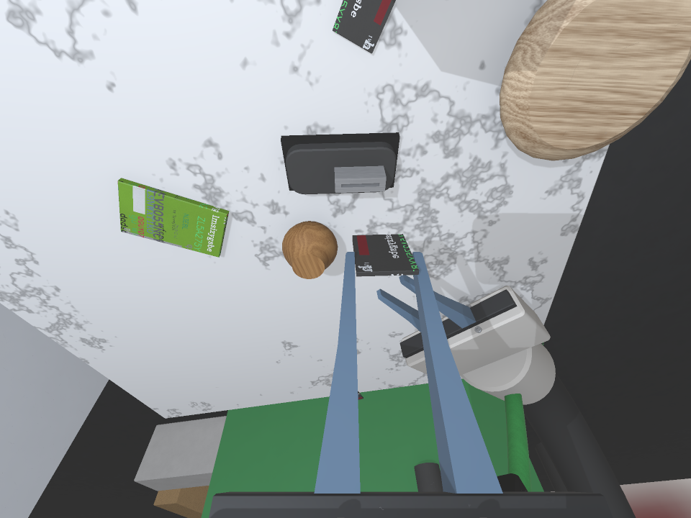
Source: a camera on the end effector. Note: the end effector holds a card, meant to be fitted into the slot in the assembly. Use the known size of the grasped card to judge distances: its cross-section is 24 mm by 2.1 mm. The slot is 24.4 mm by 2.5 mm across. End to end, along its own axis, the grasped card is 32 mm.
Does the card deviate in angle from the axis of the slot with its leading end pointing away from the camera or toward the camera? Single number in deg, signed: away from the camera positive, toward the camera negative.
16

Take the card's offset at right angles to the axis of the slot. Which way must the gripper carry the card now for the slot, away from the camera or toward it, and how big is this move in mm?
Away from the camera, 11.3 mm.

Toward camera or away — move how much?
11.3 mm away from the camera.

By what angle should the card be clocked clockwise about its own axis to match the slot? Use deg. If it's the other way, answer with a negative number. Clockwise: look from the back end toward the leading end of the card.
-1

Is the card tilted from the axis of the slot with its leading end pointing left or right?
Left

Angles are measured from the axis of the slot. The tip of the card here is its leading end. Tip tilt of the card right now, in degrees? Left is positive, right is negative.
+2°

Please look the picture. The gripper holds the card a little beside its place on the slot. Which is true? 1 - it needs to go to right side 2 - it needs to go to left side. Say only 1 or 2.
2
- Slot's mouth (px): (360, 185)
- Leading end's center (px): (377, 236)
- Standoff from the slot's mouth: 60.7 mm
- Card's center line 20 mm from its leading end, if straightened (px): (382, 268)
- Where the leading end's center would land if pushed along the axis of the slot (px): (366, 168)
